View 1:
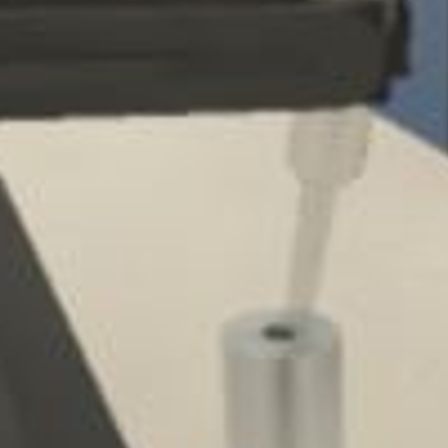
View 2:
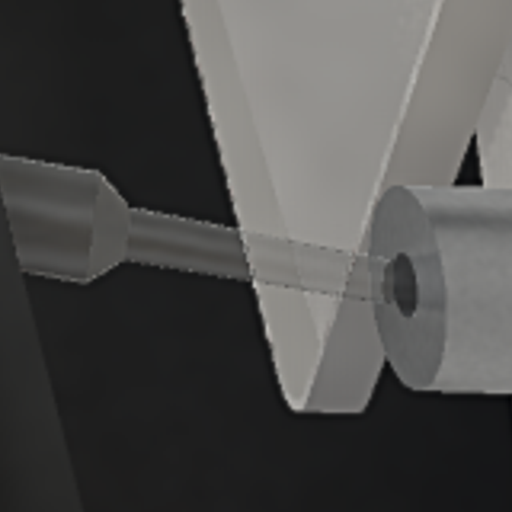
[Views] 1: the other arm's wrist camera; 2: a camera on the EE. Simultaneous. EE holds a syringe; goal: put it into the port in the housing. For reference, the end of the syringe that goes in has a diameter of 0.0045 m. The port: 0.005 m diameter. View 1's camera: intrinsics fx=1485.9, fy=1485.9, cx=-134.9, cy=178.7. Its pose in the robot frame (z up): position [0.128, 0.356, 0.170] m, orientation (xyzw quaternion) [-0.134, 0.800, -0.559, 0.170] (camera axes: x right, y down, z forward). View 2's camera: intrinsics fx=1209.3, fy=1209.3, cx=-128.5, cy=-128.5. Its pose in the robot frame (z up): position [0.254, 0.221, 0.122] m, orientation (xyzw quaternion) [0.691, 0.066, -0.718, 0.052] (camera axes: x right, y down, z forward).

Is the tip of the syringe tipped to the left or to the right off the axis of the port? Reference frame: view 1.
Left
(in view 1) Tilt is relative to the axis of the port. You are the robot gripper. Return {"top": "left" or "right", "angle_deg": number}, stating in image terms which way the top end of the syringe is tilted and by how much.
{"top": "right", "angle_deg": 10}
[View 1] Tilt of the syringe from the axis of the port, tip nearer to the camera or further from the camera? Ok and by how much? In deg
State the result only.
6 degrees further
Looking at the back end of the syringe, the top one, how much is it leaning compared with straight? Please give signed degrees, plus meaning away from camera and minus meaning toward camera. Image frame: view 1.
-6°
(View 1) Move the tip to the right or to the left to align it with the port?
Left
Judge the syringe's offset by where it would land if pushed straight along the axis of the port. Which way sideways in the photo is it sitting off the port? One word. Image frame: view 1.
right
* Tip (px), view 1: (296, 327)
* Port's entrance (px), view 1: (280, 332)
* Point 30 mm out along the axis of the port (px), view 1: (271, 118)
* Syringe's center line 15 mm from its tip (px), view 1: (313, 228)
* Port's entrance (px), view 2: (404, 285)
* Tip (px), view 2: (388, 282)
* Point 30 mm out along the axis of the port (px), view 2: (34, 272)
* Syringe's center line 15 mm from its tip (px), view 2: (203, 247)
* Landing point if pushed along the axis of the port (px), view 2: (394, 282)
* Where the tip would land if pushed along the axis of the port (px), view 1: (296, 331)
